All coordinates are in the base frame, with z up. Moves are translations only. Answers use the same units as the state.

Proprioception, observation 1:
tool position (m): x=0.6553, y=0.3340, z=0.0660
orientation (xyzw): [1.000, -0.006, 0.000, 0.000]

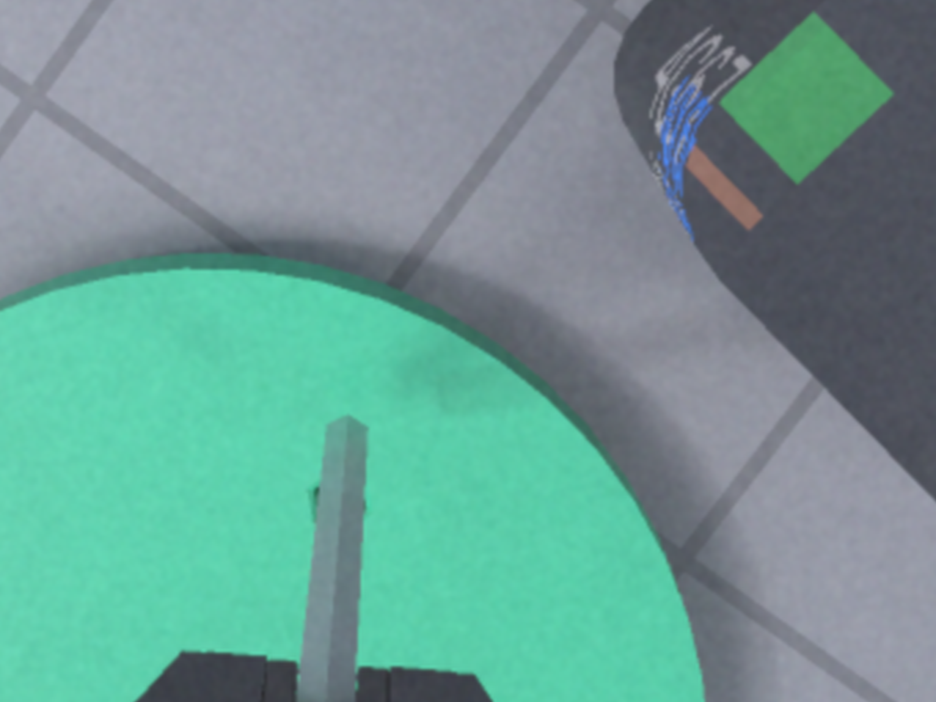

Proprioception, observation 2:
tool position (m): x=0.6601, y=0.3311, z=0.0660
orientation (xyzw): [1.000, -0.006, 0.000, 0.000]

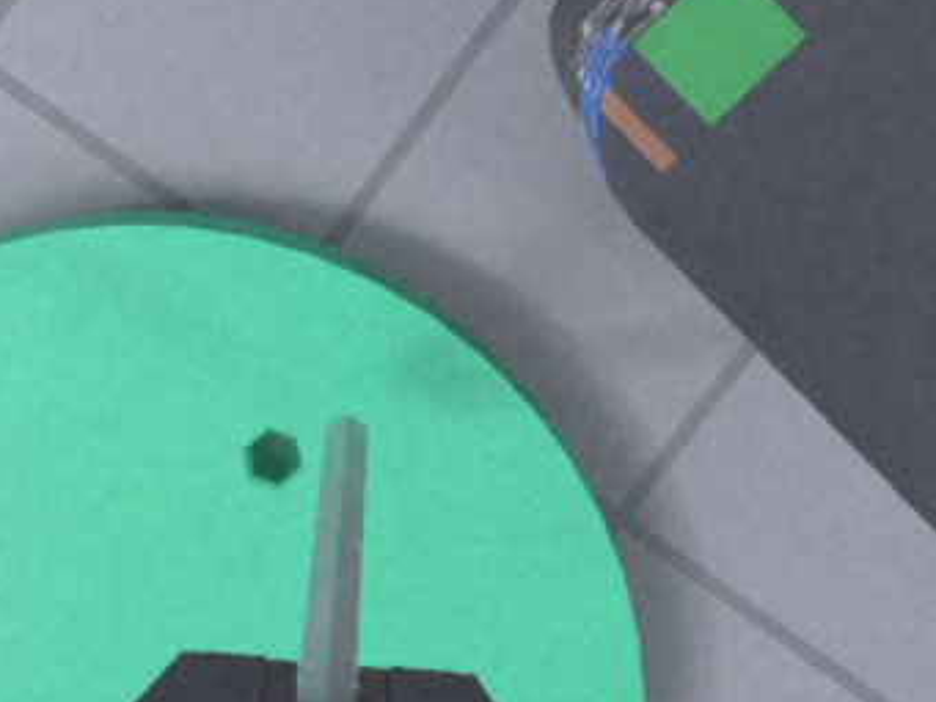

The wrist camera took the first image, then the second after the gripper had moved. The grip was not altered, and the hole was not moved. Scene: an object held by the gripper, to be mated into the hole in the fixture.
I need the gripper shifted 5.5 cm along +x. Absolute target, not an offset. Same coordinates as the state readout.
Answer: x=0.7151, y=0.3311, z=0.0660

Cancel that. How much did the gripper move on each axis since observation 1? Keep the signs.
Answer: x=0.0048, y=-0.0029, z=0.0000

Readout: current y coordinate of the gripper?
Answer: 0.3311 m
